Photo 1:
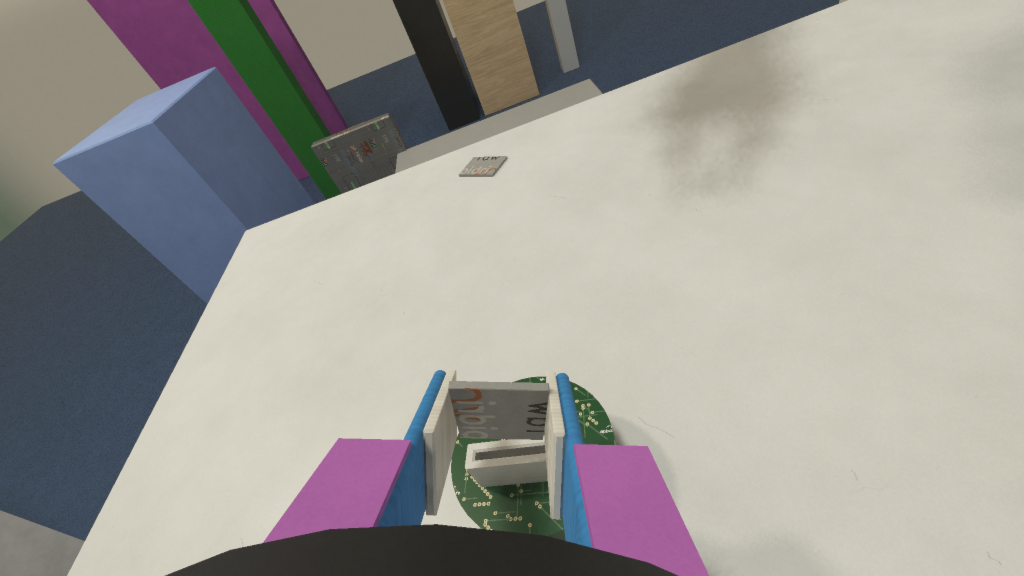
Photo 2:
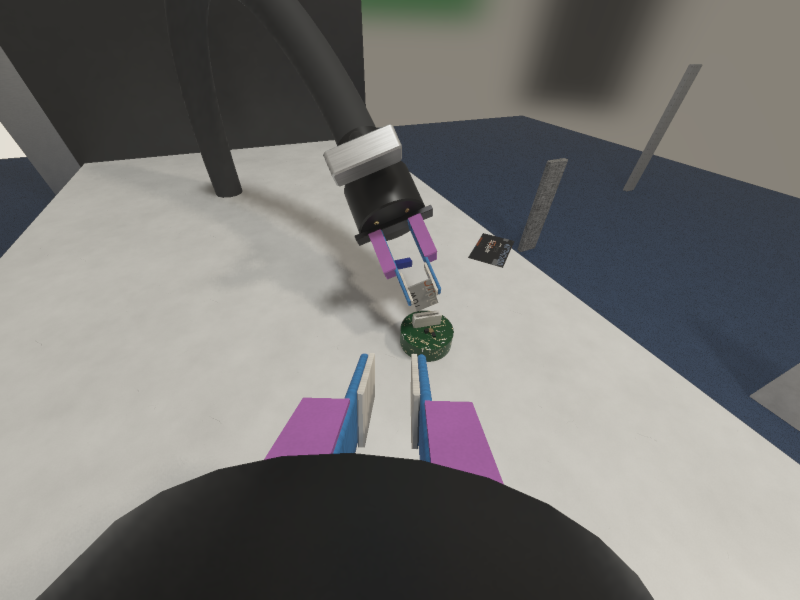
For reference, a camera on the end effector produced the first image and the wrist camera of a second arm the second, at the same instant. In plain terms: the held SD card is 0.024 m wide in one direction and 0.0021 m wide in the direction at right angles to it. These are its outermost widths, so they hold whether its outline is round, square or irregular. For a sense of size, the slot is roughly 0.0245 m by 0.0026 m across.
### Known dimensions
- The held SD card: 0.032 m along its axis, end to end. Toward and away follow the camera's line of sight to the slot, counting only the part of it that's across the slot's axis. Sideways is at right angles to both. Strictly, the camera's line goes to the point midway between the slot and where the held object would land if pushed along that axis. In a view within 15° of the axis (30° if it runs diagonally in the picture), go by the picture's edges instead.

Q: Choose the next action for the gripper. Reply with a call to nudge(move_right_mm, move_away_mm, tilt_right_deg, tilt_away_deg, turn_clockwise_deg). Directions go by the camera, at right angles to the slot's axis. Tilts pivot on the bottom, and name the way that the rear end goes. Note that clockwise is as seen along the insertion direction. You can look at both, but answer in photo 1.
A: nudge(-0.3, 0.8, -11, 16, 0)
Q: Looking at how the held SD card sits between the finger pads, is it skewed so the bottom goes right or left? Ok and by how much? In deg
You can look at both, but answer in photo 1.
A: 0°
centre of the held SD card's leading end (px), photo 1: [501, 435]
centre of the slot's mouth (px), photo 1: [511, 451]
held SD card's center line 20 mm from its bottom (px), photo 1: [500, 406]
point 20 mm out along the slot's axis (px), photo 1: [489, 418]
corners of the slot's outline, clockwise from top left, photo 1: [474, 451], [549, 443], [549, 451], [473, 459]
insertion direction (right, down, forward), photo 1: [0.31, 0.69, 0.65]
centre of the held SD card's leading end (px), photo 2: [427, 306]
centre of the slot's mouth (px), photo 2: [427, 314]
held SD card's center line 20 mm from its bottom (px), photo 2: [422, 292]
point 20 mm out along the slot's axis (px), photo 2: [429, 300]
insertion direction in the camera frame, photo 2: [-0.02, 0.74, 0.67]
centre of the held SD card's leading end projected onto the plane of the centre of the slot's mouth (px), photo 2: [426, 314]
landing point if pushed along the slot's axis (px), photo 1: [513, 453]
